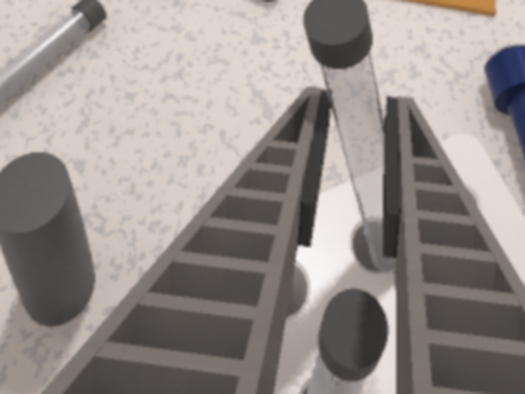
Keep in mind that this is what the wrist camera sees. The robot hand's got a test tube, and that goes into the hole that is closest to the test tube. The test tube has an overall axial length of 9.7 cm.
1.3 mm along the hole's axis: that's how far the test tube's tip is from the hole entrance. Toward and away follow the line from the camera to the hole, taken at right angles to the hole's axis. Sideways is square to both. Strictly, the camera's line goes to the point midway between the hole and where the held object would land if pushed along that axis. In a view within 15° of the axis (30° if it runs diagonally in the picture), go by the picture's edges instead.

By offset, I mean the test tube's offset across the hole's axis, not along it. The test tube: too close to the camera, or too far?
Too close
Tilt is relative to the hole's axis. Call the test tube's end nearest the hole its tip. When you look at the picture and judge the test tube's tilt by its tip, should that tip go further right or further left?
The tip should go further left.
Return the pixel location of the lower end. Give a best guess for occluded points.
[390, 253]
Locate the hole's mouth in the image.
[375, 244]
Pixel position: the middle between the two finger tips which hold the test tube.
[358, 110]
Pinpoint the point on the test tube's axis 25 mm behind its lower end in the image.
[379, 206]
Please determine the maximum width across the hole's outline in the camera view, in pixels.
51
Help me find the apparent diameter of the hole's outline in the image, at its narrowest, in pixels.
44
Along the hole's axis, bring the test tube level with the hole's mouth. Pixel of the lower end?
[390, 255]
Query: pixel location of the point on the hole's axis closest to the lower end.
[376, 242]
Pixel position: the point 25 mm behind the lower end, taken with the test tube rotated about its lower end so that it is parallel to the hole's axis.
[406, 211]
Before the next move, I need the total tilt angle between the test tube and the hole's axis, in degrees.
14.7
